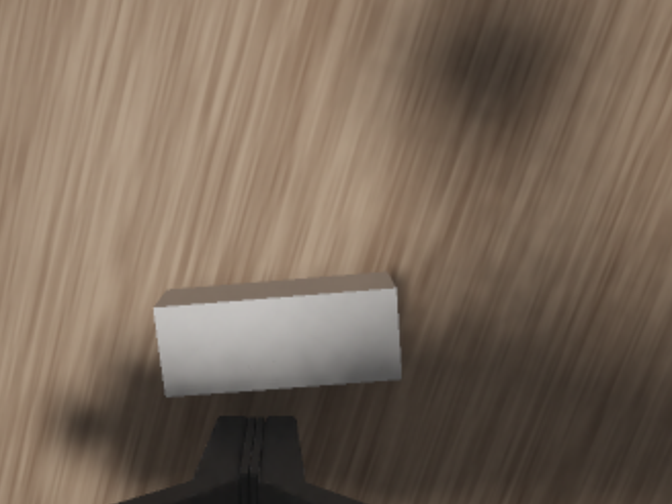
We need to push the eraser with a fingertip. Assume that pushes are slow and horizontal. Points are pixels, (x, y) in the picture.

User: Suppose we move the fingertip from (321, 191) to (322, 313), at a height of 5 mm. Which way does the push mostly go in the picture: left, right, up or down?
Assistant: down

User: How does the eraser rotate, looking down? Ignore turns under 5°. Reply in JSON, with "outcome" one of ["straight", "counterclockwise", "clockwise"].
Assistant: {"outcome": "clockwise"}
